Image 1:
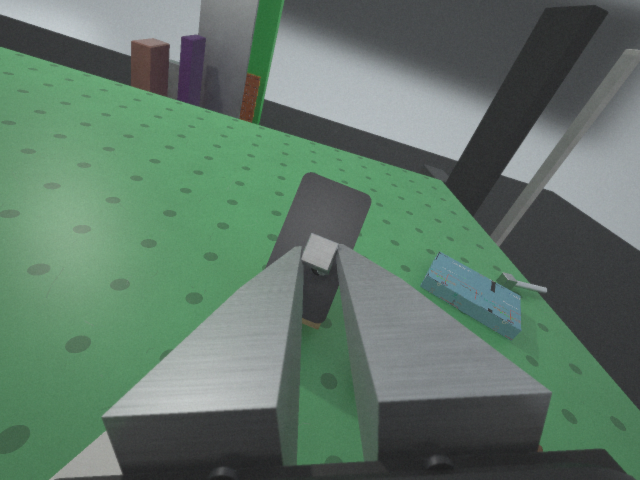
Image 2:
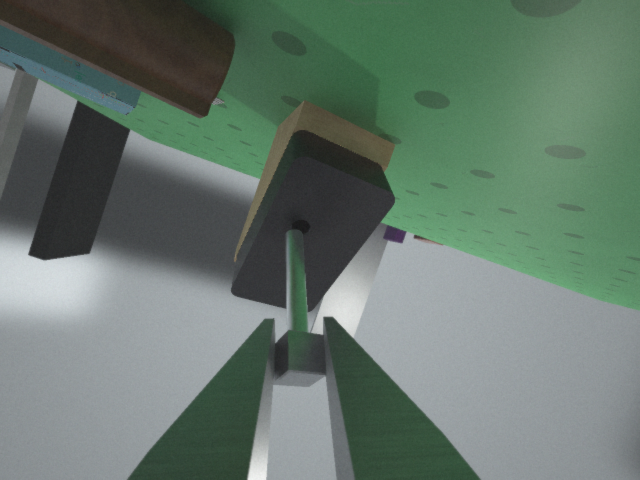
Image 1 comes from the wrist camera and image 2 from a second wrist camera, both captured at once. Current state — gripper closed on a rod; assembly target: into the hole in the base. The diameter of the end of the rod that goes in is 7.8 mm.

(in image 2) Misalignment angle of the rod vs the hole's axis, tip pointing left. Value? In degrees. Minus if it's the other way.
1.0
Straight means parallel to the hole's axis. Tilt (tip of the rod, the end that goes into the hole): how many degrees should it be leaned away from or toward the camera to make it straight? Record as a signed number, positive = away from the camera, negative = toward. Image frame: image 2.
9.0°
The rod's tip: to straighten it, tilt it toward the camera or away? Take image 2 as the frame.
Away, by 9.0°.
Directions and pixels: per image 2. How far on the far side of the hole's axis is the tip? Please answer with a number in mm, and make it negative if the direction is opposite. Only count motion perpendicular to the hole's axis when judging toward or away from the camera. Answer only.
0
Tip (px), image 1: [322, 269]
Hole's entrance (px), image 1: [318, 268]
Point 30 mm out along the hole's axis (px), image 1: [317, 270]
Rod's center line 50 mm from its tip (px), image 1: [320, 256]
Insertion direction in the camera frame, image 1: [0.01, 0.06, 1.00]
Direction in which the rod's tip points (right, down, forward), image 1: [0.03, 0.22, 0.98]
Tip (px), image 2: [294, 235]
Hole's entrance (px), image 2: [300, 227]
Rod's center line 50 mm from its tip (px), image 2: [298, 344]
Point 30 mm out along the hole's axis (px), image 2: [302, 276]
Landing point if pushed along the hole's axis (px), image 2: [294, 227]
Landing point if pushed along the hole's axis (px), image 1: [322, 269]
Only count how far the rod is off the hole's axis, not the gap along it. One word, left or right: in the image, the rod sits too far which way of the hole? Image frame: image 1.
right
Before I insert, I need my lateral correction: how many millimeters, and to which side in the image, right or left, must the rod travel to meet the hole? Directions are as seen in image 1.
3 mm, left
